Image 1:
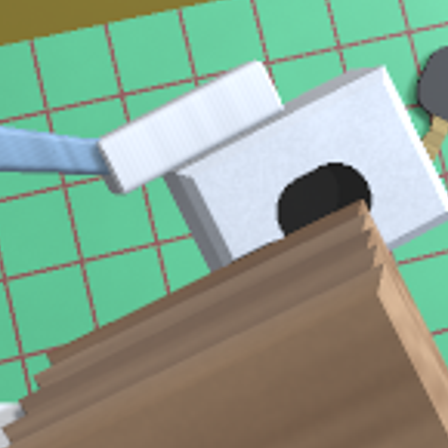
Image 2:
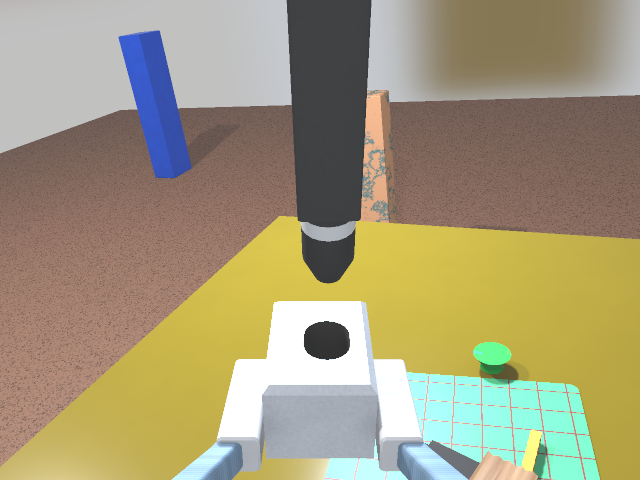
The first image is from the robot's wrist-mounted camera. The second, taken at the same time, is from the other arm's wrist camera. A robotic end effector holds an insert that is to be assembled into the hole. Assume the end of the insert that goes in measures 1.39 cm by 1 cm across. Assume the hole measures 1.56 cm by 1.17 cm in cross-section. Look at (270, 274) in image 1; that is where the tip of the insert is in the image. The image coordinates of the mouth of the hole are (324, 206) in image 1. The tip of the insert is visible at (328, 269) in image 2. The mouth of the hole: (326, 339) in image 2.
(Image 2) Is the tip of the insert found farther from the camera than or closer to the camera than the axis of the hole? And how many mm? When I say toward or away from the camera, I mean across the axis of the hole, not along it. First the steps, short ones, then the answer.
Image 2: tip at (328, 269), hole at (326, 339)
Image 1: tip at (270, 274), hole at (324, 206)
Let g be the gap along the axis, d the offset away from image 2's camera, and s the offset to the right in image 2
s ≈ 0.2 mm
In image 2 it looks 13.9 mm out along the axis: 0.78 g + 0.62 d = 13.9
In image 1 it looks 10.6 mm across the axis (down is positive): -0.63 d + 0.77 s = 10.6
Solving: g = 31.0 mm, d = -16.6 mm
Answer: 16.6 mm closer

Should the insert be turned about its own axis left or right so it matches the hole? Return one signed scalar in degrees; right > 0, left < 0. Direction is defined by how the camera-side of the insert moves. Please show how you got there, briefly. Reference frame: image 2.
Across its tip, its midline runs from (314, 269) to (342, 269)
Matched to the hole, that would run from (314, 269) to (342, 269)
So it's rolled about 0°
Answer: 0

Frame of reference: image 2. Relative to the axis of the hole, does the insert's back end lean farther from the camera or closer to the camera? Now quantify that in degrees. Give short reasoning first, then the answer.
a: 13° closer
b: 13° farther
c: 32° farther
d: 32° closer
If it were straight, the insert would be seen about 59° from end-on
It's seen about 46° from end-on
Its back end leans 59 - 46 = 13° closer to the camera, so its tip points farther from the camera
Answer: a

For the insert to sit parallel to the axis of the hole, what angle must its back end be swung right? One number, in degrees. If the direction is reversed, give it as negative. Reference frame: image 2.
0
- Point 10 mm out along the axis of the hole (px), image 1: (340, 209)
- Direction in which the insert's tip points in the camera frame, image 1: [0.03, -0.06, 1.00]
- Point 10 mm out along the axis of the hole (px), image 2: (327, 307)
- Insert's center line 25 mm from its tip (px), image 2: (328, 164)
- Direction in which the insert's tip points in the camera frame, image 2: [0.01, 0.75, 0.66]
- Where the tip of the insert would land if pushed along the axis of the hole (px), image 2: (327, 385)
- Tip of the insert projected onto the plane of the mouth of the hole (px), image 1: (229, 255)

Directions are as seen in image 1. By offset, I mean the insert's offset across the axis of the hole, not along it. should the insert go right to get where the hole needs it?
yes

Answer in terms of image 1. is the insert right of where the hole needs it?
no
